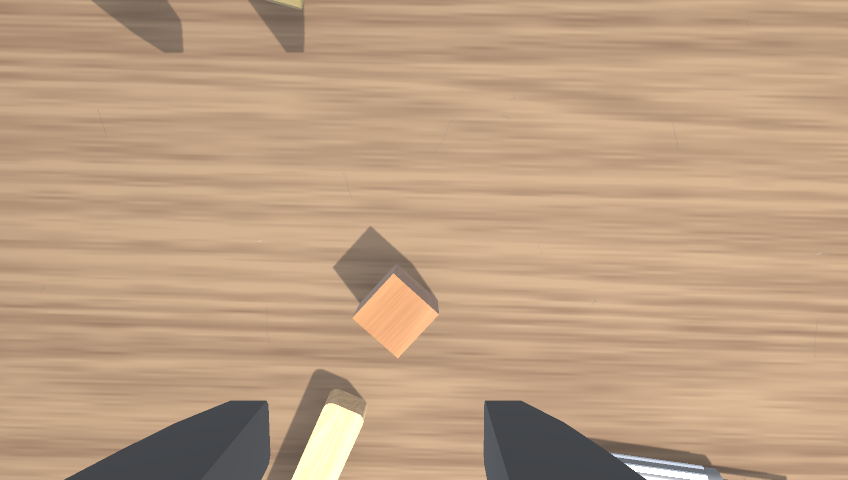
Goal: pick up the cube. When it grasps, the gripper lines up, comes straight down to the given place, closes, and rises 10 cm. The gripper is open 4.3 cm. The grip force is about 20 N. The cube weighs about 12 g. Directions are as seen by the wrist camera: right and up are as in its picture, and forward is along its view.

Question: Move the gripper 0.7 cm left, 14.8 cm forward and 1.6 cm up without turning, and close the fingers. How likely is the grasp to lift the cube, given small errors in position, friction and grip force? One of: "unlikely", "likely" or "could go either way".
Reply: could go either way

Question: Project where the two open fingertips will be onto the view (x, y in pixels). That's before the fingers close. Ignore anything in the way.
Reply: (345, 286) and (434, 286)

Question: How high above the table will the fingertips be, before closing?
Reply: 0.5 cm
